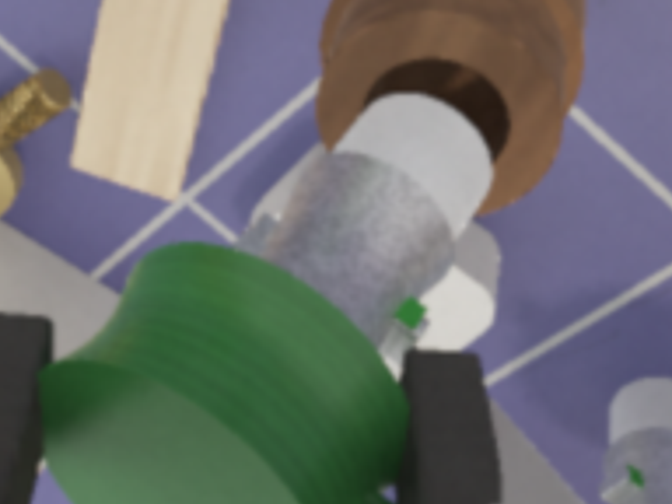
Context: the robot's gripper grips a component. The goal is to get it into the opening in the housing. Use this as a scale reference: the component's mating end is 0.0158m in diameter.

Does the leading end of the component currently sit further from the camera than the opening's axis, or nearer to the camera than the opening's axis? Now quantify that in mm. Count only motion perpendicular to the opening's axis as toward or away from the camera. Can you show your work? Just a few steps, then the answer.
Leading end at x=426, y=150, opening at x=435, y=121
Gap along the axis ≈ 3.0 mm
Pushed straight in, it lands at x=429, y=135
Its miss has a component of 15.4 px further from the camera
Scale that way ≈ 7.5 px/mm
Offset = 15.4 / 7.5 = 2.1 mm
Answer: 2.1 mm further
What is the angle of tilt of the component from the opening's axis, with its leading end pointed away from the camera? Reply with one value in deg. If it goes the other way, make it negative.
-9
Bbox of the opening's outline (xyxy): [362, 58, 510, 181]
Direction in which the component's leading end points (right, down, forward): [0.55, -0.53, 0.64]
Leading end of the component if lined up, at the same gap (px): x=432, y=136
